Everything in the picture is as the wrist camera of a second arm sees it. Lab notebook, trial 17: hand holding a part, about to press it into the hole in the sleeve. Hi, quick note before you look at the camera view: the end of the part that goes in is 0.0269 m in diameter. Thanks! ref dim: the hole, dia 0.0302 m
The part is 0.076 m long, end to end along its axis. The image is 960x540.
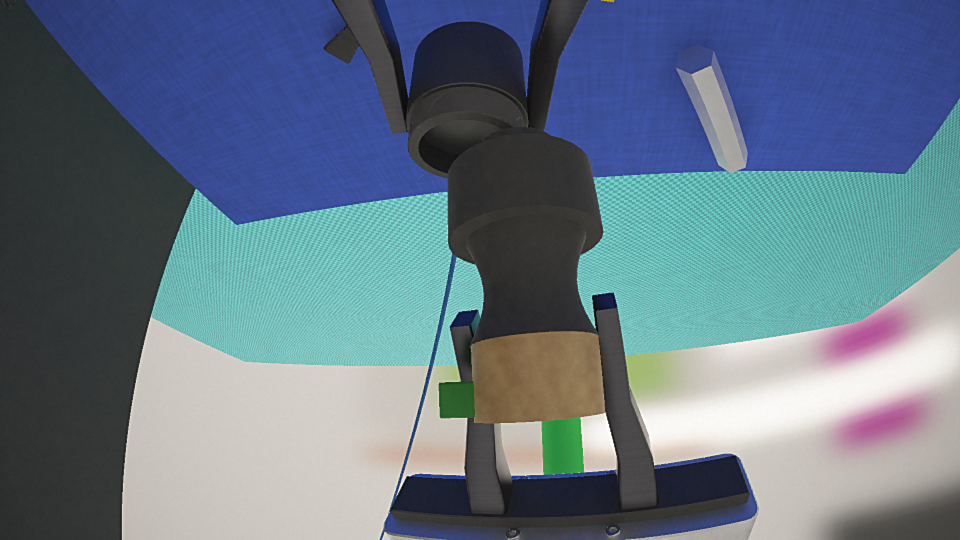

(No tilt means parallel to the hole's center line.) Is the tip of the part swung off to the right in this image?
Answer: No.
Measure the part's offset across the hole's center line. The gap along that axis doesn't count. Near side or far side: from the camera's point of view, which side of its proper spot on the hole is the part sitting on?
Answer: Near side
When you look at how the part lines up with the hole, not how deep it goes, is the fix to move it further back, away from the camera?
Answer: Yes
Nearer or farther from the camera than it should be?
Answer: nearer
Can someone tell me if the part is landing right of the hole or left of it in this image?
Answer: It's landing right of it.
